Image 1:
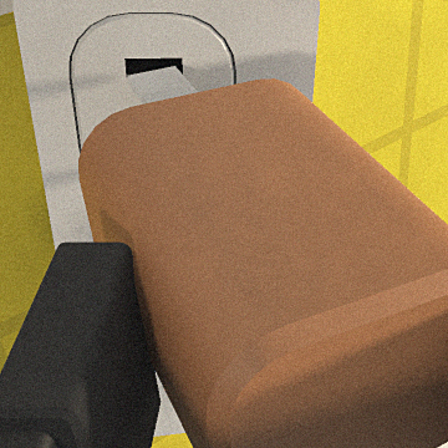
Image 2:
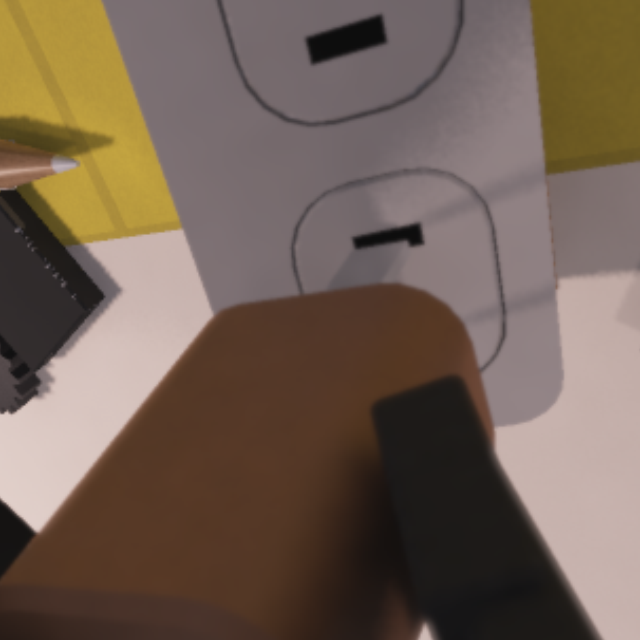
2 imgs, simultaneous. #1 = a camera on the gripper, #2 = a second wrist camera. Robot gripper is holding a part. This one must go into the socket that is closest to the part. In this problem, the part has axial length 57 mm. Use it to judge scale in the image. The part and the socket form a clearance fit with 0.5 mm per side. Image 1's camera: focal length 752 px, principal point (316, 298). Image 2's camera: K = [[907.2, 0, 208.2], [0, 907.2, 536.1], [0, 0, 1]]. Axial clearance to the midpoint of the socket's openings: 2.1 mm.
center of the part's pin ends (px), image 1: (157, 119)
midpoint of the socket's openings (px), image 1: (157, 112)
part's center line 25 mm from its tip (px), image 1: (229, 215)
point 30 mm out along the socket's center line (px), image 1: (175, 238)
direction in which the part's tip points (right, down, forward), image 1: [-0.46, -0.59, 0.66]
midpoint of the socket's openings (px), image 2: (399, 293)
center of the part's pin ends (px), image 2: (398, 302)
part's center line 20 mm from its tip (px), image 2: (333, 412)
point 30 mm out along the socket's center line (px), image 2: (378, 459)
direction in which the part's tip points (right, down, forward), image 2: [0.44, -0.68, 0.59]
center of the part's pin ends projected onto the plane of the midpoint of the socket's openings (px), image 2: (399, 293)
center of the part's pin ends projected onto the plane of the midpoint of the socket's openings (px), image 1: (156, 112)

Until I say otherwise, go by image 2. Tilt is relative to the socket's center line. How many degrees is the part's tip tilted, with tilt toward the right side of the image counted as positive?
14°

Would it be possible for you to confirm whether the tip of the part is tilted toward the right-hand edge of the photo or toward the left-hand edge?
It is tilted toward the right-hand edge.

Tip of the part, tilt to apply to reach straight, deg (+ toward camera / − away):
-5°

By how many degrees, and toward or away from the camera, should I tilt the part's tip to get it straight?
5 degrees, away from the camera.

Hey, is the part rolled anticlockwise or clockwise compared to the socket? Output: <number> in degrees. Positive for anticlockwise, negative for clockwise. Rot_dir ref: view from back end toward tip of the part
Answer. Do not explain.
4
